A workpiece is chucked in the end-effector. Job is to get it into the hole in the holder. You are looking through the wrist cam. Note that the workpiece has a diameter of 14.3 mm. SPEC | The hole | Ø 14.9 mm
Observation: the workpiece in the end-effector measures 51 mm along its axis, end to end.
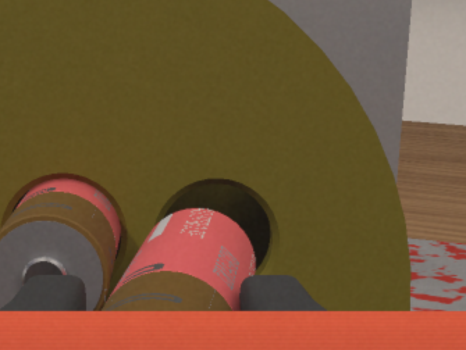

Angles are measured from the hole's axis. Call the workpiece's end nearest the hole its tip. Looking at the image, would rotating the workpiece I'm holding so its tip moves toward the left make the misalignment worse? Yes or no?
No
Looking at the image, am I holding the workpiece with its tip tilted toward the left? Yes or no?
No
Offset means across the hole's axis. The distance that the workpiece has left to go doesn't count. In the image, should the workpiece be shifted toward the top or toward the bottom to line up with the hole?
Toward the top
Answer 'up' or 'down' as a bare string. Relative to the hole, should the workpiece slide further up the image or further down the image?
up
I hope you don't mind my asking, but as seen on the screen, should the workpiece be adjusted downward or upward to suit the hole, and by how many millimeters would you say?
Upward, 1 mm
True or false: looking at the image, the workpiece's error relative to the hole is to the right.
False
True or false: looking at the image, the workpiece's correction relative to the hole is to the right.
True
